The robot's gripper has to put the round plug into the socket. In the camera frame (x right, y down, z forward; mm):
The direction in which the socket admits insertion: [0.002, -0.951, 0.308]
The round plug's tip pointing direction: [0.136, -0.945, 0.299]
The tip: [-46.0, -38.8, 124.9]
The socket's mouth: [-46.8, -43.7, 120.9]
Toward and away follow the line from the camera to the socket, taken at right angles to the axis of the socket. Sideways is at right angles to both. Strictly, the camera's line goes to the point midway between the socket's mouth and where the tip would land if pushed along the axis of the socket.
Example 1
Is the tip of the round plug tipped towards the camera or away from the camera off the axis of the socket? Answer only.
Towards

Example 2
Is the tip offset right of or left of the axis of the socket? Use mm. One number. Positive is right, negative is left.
3

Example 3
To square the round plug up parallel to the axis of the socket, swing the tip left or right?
Left

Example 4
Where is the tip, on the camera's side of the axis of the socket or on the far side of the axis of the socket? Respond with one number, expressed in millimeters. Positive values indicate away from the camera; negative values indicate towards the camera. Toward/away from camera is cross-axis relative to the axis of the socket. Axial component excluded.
5
